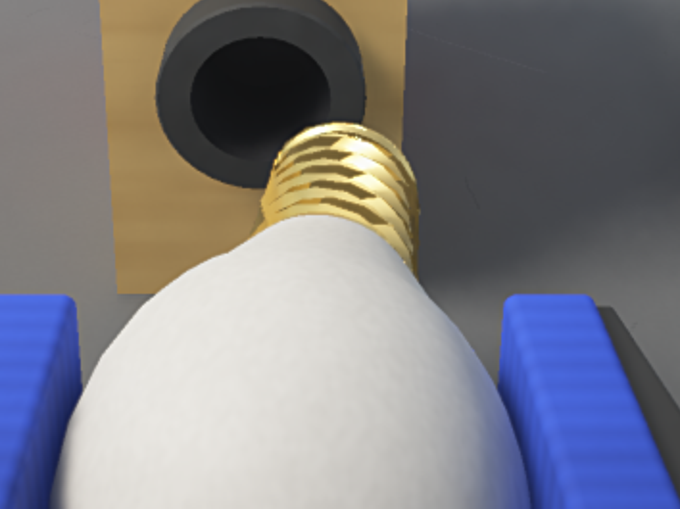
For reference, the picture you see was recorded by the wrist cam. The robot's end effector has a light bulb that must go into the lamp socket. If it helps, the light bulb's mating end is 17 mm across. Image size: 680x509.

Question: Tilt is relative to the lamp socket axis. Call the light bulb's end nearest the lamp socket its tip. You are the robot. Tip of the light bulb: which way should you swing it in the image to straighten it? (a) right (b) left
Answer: b
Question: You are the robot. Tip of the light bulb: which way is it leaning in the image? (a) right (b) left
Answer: a
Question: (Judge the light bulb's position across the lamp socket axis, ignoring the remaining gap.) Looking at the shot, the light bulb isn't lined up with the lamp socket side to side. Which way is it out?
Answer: Right
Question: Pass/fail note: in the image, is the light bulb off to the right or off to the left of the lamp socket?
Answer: Off to the right
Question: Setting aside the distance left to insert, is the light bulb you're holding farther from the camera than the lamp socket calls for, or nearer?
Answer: Farther
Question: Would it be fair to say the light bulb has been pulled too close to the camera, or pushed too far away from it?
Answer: pushed
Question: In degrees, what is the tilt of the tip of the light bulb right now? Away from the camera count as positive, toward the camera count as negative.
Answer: +4°
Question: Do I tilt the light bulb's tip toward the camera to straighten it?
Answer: Yes.
